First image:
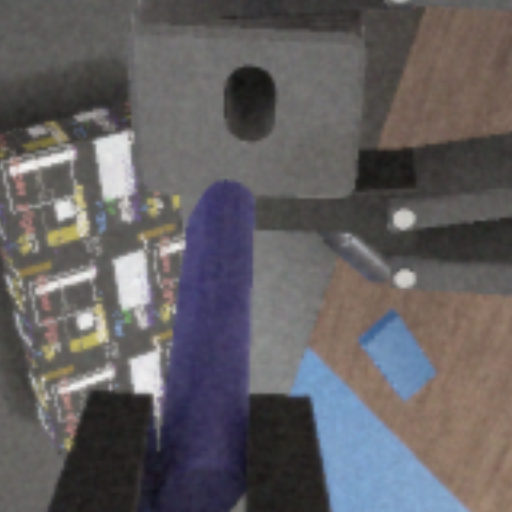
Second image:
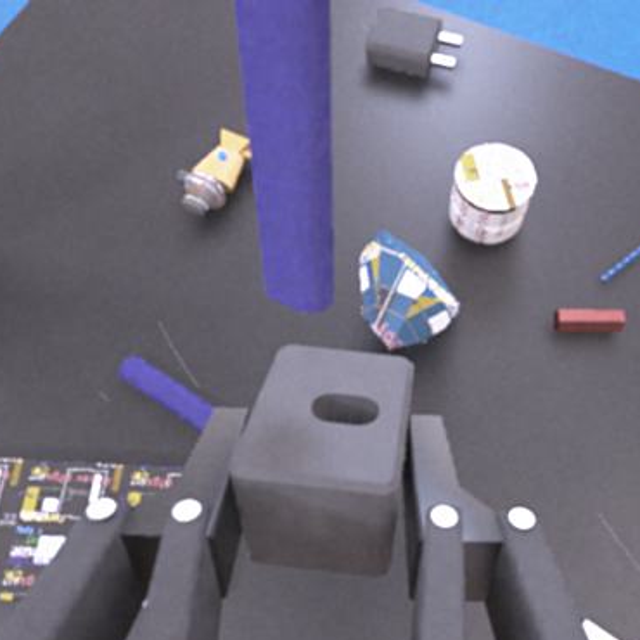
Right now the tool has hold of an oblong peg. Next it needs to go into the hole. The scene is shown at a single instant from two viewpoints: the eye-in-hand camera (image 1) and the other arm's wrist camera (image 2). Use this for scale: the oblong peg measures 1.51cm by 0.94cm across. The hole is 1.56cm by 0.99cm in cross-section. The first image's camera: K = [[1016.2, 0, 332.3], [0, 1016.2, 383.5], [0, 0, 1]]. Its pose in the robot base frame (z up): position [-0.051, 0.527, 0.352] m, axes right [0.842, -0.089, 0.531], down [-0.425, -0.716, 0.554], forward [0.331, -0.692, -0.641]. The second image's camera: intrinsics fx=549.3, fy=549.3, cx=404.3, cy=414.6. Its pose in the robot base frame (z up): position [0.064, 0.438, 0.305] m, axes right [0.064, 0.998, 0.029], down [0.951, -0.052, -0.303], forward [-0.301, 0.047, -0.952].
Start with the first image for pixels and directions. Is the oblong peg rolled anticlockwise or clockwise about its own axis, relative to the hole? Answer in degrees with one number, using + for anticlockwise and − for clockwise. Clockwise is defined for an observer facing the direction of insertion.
-29
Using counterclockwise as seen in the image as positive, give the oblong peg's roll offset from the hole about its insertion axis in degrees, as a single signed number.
-29
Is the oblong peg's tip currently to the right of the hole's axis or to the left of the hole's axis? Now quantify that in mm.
Left, 4.3 mm
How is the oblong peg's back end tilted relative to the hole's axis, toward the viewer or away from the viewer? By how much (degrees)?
0 degrees
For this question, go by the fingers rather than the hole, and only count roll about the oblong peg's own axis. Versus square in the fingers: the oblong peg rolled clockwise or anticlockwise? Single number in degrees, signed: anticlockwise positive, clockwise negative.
-29
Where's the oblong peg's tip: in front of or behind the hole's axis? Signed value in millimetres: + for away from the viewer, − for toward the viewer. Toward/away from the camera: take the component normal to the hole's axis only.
+10.4
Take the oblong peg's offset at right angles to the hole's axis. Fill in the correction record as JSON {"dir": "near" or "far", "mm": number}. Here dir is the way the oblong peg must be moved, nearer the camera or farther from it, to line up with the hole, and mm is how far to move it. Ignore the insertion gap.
{"dir": "near", "mm": 10.4}
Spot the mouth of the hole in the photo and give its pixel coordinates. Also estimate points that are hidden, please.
[250, 104]
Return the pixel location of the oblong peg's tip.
[220, 212]
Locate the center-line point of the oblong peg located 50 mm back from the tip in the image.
[206, 386]
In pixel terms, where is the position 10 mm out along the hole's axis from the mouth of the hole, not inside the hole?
[249, 127]
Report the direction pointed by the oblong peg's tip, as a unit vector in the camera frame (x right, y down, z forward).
[-0.05, -0.63, 0.78]
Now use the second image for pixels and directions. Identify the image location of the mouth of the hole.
[345, 408]
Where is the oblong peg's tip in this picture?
[299, 298]
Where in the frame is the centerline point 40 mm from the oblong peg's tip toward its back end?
[285, 69]
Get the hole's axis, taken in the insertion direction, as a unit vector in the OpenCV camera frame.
[-0.08, 0.73, 0.68]
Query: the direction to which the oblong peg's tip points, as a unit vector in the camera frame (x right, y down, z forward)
[-0.08, 0.73, 0.68]
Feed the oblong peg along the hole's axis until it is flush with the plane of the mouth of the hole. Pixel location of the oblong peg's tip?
[305, 389]
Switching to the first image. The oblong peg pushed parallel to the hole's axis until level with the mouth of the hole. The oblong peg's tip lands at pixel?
[225, 152]
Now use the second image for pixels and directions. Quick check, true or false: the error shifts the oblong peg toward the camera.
False
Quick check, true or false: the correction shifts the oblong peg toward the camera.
True
